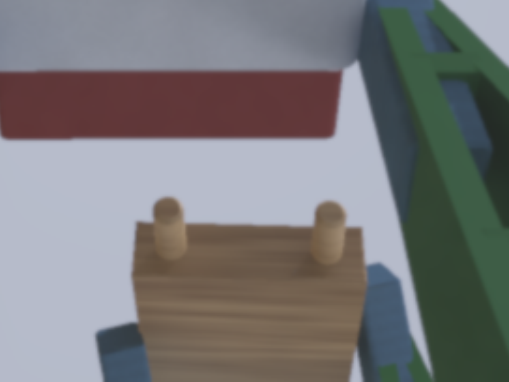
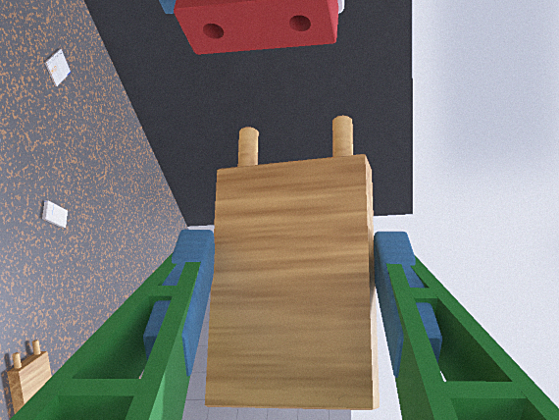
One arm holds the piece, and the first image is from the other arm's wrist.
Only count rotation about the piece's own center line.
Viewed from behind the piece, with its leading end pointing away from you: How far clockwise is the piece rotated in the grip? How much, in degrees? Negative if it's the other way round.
-16

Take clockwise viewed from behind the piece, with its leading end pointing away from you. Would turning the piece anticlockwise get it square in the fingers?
no
